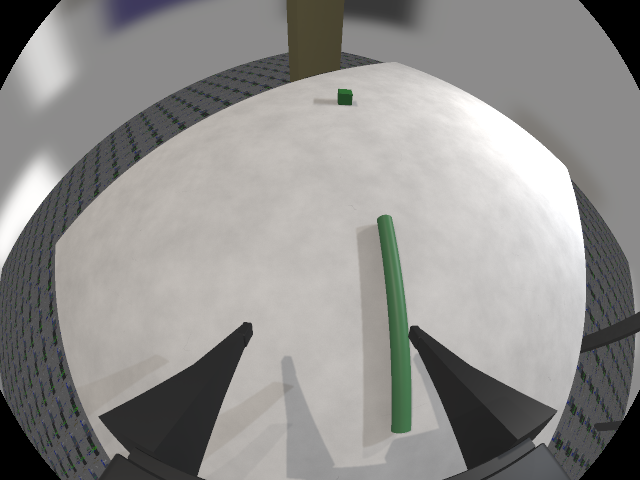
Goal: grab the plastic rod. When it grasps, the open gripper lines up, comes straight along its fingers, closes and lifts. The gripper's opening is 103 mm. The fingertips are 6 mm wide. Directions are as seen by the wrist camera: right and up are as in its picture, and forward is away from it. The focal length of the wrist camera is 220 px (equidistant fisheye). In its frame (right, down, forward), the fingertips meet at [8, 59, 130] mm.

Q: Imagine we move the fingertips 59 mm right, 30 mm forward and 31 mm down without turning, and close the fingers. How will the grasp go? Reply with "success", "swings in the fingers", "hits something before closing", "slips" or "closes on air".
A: success

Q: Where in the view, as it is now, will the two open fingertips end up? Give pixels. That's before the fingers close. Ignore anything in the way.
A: [339, 349] and [450, 341]

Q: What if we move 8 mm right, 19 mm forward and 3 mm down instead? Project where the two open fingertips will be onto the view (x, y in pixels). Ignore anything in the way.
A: [271, 322] and [409, 323]

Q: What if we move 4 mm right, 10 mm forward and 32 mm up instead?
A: [260, 277] and [412, 281]

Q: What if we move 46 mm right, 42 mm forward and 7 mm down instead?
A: [322, 318] and [436, 315]
